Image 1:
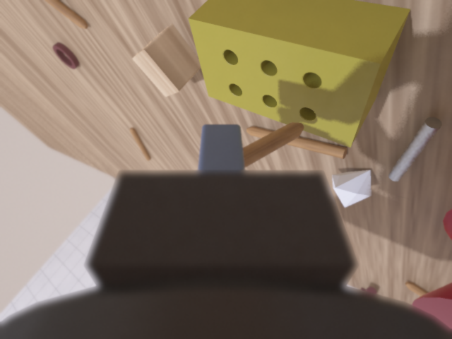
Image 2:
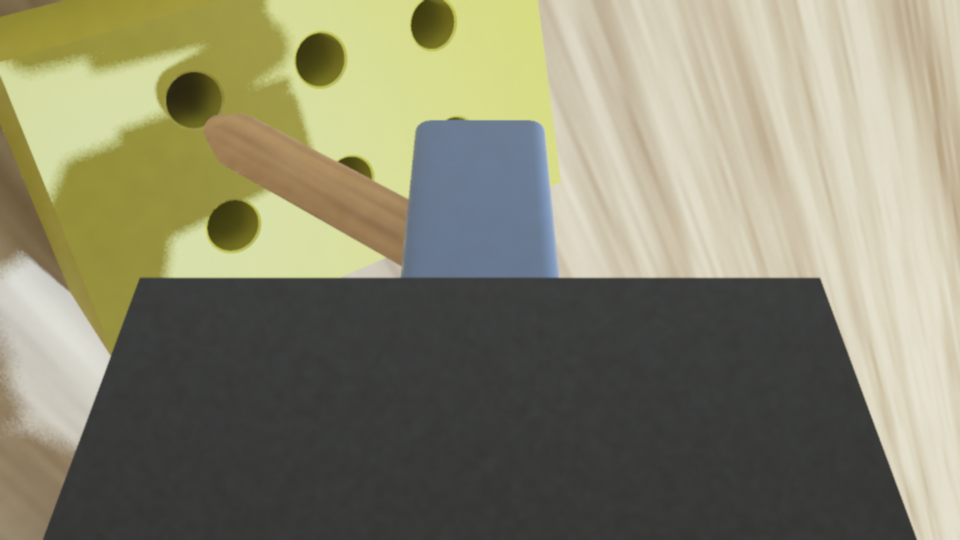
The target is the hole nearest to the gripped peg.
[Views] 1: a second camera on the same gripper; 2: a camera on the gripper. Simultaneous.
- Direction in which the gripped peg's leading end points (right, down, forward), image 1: [0.78, -0.43, 0.46]
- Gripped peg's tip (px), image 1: [300, 126]
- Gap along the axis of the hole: 6.9 mm
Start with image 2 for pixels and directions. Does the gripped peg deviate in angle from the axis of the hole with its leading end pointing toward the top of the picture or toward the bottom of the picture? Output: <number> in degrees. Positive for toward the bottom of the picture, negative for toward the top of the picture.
-12
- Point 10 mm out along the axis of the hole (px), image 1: [294, 134]
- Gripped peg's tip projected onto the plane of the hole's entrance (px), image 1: [309, 112]
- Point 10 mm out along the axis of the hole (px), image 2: [227, 120]
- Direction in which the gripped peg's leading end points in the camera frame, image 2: [-0.78, -0.43, 0.46]
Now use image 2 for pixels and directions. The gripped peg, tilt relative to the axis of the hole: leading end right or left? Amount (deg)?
Left, 20°
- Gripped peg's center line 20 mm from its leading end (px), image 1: [257, 150]
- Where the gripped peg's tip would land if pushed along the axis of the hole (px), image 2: [192, 114]
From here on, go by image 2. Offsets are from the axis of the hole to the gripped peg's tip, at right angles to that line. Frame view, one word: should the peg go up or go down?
up
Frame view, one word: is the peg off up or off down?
down
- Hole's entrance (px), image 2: [195, 100]
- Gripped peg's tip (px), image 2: [214, 128]
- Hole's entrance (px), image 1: [307, 114]
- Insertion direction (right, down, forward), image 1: [0.54, -0.75, 0.38]
